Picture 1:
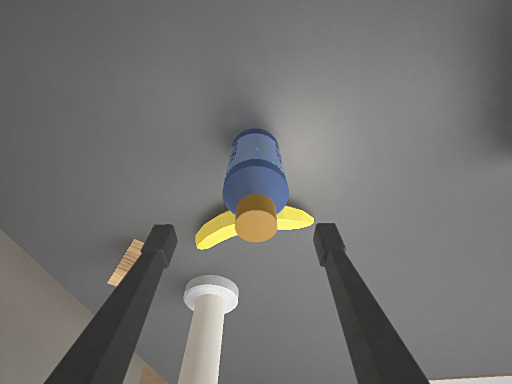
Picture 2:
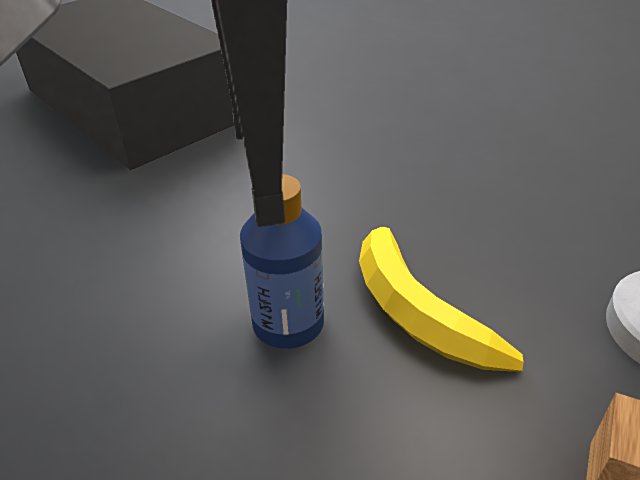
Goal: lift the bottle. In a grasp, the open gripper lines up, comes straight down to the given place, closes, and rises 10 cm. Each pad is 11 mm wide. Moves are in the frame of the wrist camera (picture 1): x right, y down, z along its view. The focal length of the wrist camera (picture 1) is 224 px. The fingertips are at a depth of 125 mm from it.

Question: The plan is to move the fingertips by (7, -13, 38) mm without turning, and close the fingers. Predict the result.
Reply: It's held firmly, and lifts cleanly.

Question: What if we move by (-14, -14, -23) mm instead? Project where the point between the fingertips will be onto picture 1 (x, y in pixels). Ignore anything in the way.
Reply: (211, 211)

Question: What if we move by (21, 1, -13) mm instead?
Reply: (285, 239)

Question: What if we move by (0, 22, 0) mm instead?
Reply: (245, 271)

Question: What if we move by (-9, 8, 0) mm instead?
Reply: (228, 247)
